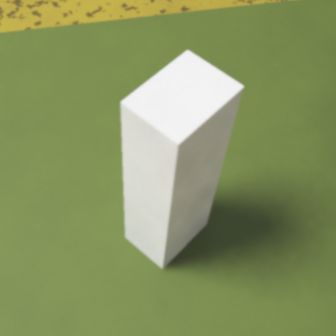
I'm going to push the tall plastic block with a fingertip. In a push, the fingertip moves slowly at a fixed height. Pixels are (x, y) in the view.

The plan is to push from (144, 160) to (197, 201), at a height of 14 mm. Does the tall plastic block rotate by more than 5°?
Yes

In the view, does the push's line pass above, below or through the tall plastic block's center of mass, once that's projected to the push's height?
Above it

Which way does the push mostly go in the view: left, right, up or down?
right
